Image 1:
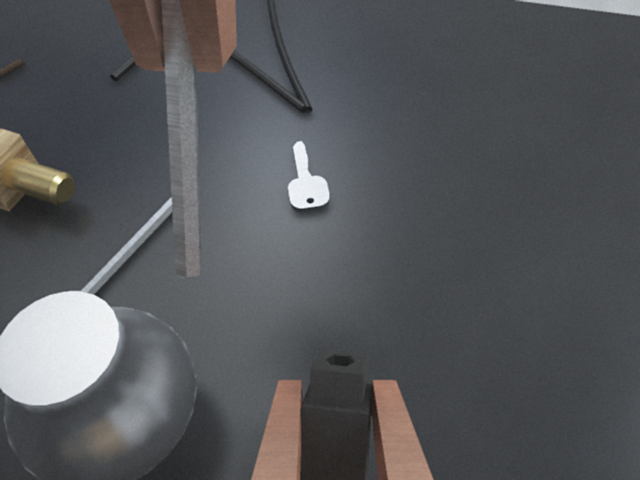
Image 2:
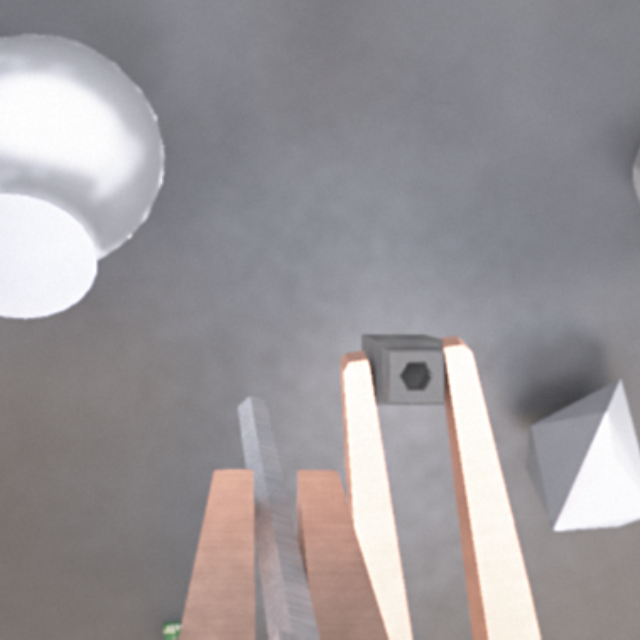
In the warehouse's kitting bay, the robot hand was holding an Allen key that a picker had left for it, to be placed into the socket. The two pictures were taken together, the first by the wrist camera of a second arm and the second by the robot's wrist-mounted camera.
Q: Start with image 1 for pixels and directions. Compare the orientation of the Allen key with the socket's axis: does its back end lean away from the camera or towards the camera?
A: towards

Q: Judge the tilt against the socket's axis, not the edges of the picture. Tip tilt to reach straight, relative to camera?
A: 11° toward the camera.

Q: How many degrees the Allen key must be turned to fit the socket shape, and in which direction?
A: 17° counterclockwise

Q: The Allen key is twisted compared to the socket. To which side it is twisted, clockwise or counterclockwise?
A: Clockwise

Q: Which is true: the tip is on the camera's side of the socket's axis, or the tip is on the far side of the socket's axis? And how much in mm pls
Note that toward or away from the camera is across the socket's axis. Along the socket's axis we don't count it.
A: 3.4 mm to the far side

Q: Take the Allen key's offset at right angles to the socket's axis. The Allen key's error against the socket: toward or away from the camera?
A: Away
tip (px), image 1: [188, 273]
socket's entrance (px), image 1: [340, 359]
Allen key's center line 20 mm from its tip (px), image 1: [185, 179]
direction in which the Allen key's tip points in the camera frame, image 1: [-0.06, 0.91, 0.40]
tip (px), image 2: [253, 410]
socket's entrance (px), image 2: [416, 376]
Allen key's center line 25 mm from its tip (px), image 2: [263, 464]
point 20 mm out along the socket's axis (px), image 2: [436, 387]
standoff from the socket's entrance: 17.5 mm
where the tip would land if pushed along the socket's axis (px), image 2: [252, 398]
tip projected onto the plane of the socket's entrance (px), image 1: [190, 353]

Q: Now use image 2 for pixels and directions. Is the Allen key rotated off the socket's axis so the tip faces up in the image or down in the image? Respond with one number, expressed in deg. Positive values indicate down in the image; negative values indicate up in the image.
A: -11

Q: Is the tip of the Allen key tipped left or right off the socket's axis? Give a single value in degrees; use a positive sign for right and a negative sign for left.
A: -3

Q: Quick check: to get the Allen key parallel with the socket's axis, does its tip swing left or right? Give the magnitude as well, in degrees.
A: 3 degrees right
